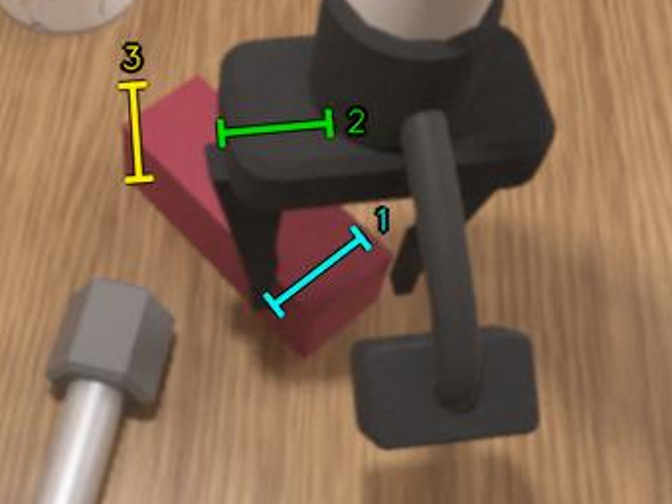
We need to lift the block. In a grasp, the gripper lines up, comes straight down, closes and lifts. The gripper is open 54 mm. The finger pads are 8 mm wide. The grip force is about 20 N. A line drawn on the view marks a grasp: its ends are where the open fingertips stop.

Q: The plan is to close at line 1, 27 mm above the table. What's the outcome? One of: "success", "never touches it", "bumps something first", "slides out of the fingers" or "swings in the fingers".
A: success
